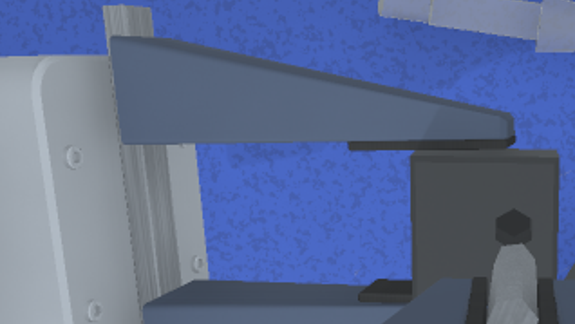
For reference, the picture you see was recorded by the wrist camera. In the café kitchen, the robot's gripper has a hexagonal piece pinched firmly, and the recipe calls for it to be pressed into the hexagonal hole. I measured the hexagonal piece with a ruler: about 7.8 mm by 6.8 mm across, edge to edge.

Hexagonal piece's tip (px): x=514, y=262
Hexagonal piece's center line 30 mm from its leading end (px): x=512, y=312
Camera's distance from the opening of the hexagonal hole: 16.9 cm
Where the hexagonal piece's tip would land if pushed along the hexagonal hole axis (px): x=514, y=240
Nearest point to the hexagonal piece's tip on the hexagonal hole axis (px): x=513, y=250
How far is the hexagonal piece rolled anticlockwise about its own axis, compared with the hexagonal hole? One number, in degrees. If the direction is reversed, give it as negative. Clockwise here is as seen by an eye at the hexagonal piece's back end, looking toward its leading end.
-21
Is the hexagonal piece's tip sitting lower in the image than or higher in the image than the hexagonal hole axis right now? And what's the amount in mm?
Lower, 2 mm
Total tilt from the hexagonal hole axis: 1 deg
